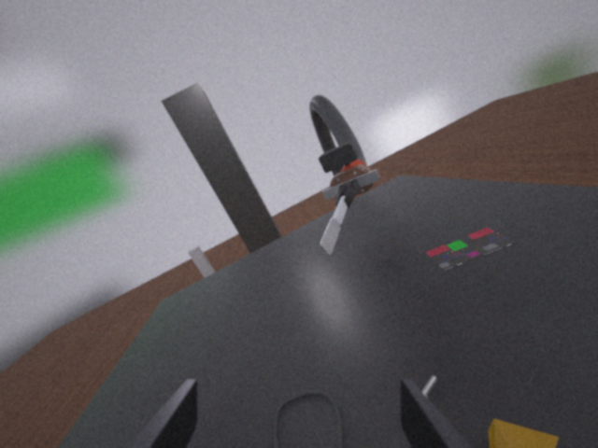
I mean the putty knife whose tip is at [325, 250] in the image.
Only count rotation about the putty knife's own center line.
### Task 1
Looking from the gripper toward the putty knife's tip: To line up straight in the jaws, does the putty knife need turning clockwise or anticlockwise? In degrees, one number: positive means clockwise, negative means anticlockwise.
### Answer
-14
